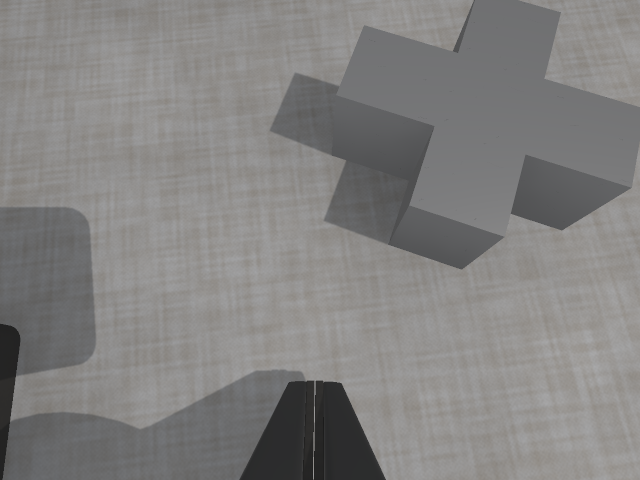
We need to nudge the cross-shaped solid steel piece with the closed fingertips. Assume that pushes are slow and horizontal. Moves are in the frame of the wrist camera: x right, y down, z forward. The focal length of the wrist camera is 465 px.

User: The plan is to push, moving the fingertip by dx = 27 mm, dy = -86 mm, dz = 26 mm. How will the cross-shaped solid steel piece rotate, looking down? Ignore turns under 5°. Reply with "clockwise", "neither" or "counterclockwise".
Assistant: clockwise

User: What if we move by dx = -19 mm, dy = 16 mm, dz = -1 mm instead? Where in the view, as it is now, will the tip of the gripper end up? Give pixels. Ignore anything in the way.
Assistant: (240, 454)

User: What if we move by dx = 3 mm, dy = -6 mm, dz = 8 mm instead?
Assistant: (326, 356)

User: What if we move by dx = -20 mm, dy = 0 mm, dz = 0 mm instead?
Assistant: (239, 389)
